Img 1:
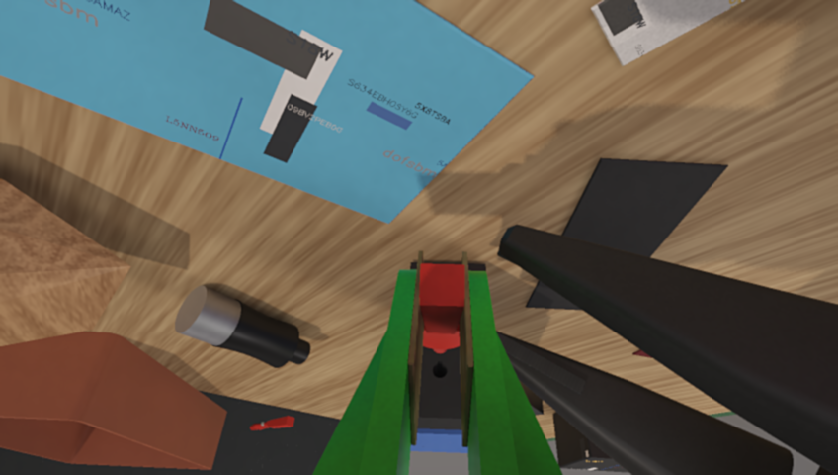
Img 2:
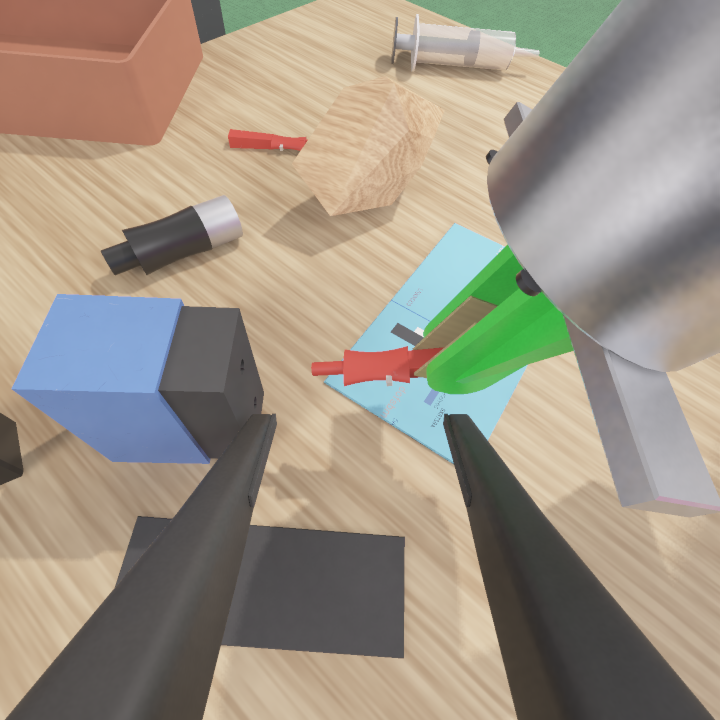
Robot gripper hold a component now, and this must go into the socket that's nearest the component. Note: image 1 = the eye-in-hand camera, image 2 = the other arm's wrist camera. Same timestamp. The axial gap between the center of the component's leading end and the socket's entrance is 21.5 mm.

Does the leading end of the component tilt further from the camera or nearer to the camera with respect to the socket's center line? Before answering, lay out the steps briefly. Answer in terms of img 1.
If it were straight, the component would be seen about 21° from end-on
It's seen about 11° from end-on
Its tail end leans 21 - 11 = 10° nearer to the camera, so its leading end points further from the camera
Answer: further
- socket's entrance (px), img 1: [439, 370]
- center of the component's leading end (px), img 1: [440, 345]
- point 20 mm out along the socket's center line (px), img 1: [439, 348]
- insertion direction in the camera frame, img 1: [0.02, 0.56, 0.83]
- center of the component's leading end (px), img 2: [312, 369]
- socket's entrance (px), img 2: [242, 366]
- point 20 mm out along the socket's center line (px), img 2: [307, 368]
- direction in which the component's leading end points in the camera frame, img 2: [-0.99, 0.05, 0.11]
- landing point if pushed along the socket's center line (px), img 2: [242, 366]
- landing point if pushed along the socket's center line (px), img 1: [439, 370]
